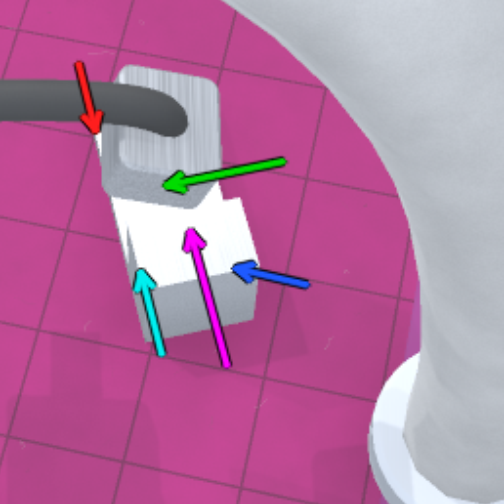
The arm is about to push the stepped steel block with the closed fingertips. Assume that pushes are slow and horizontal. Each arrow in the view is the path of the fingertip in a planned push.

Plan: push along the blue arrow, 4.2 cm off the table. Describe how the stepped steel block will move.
It slides, and turns clockwise by about 10° (seen from above).
